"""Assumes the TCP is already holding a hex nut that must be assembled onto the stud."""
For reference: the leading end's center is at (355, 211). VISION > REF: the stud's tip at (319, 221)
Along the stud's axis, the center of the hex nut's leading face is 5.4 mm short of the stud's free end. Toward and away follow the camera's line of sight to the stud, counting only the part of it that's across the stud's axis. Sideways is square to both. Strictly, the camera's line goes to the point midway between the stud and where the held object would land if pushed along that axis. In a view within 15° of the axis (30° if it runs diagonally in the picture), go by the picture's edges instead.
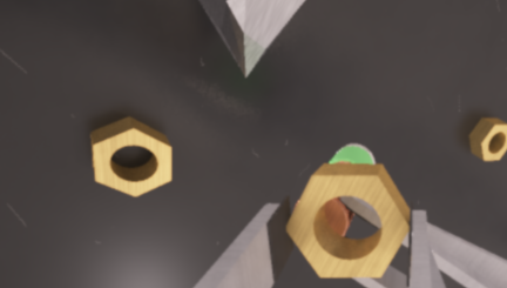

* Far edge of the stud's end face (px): (309, 242)
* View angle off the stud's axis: 23°
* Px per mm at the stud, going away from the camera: 2.2
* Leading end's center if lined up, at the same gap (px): (317, 226)
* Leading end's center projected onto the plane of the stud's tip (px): (357, 206)

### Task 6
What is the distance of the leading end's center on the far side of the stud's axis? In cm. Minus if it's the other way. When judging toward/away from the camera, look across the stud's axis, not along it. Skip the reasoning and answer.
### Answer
-1.3

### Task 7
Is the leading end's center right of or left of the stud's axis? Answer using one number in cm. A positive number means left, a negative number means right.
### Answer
-1.1

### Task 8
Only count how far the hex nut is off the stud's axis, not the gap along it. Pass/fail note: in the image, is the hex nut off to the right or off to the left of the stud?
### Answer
Off to the right
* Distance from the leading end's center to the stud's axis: 1.7 cm
